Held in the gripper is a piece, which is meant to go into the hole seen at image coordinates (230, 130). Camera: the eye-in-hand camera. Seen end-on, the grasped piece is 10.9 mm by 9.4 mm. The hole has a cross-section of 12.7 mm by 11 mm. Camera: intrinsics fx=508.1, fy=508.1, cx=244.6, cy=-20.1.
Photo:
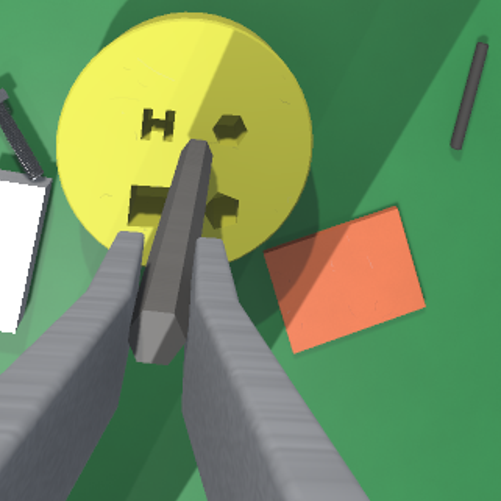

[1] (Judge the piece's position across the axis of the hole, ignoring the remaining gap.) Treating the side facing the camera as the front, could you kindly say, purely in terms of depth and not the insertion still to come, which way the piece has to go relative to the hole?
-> Toward the front
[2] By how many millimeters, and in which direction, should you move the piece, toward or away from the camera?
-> 5.0 mm toward the camera
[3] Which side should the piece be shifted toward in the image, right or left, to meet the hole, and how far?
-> Right, 11.8 mm
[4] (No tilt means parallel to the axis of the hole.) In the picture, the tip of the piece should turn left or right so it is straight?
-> left
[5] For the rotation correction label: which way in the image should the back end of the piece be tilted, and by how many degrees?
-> Right, 4°
